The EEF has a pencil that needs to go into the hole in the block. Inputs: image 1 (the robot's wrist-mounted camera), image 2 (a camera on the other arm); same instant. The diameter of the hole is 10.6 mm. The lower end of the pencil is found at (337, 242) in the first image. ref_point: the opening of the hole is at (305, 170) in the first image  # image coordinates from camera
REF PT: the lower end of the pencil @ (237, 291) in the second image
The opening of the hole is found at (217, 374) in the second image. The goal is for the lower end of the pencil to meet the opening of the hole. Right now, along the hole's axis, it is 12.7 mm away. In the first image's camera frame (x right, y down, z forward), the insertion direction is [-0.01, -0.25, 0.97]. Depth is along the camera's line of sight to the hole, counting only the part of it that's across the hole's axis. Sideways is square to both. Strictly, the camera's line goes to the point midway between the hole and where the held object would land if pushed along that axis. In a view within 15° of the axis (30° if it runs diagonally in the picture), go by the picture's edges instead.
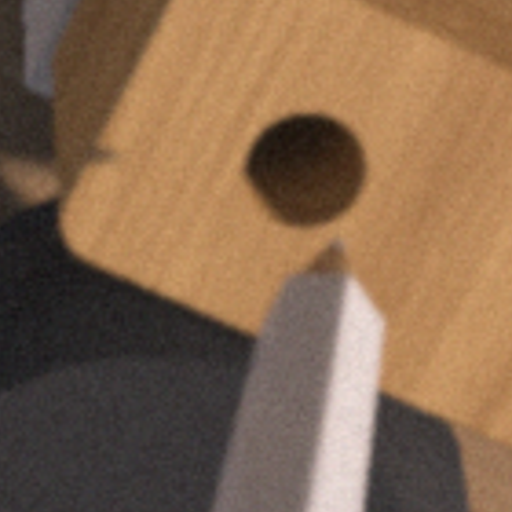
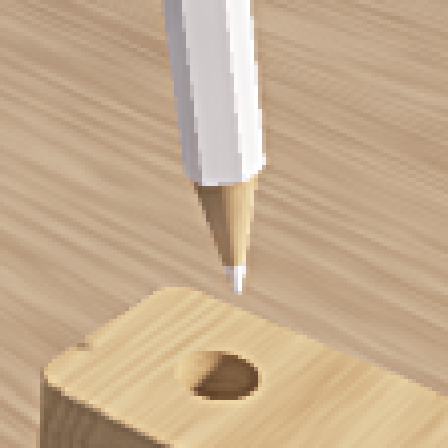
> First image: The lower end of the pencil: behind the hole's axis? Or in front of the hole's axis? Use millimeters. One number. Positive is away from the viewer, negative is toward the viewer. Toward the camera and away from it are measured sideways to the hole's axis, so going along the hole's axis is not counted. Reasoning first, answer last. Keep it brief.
The first image: leading end at (337, 242), hole at (305, 170)
The second image: leading end at (237, 291), hole at (217, 374)
Let g be the gap along the axis, d the offset away from the first image's camera, and s the offset to the right in the first image
s ≈ 0.4 mm
In the first image it looks 6.2 mm out along the axis: 0.4 g + 0.92 d = 6.2
In the second image it looks 9.9 mm out along the axis: 0.83 g - 0.53 d + 0.18 s = 9.9
Solving: g = 12.6 mm, d = 1.2 mm
Answer: +1.2

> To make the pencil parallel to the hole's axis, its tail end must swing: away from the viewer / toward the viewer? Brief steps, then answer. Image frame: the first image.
Leading end at (337, 242)
30 mm back along its center line: (304, 420)
If it were straight, that would be at (412, 434)
The difference has a component of 42.8 px toward the viewer
At about 13.97 px/mm, that's 42.8 / 13.97 = 3.1 mm
Its tail end leans asin(3.1 / 30) = 6° that way, so its leading end points away from the viewer
Answer: Away

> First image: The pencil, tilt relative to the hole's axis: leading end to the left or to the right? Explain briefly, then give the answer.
Leading end at (337, 242)
30 mm back along its center line: (304, 420)
If it were straight, that would be at (412, 434)
The difference has a component of 95.9 px to the left
At about 15.55 px/mm, that's 95.9 / 15.55 = 6.2 mm
Its tail end leans asin(6.2 / 30) = 12° that way, so its leading end points to the right
Answer: Right
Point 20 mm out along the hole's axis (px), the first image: (343, 269)
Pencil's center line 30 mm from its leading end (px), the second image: (209, 34)
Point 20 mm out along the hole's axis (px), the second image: (239, 230)
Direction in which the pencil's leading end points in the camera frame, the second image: [0.19, 0.82, 0.55]
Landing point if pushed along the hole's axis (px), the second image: (223, 380)
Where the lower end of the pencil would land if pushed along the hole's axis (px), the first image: (314, 181)

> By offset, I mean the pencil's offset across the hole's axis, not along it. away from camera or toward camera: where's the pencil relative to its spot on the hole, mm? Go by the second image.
toward camera, 1.0 mm

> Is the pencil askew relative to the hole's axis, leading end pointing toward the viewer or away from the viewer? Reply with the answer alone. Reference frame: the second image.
Toward

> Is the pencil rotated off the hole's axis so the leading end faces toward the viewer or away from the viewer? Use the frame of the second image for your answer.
Toward
